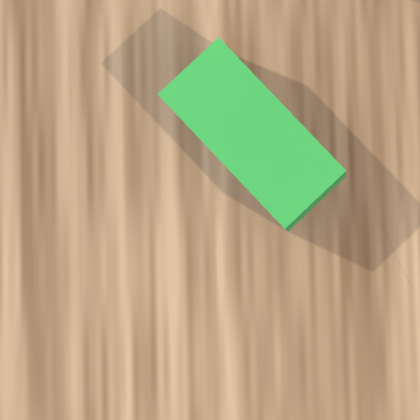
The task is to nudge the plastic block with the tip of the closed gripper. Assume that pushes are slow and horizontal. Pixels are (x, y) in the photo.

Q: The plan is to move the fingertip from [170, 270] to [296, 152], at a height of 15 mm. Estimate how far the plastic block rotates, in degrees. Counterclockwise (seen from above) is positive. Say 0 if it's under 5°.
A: 44
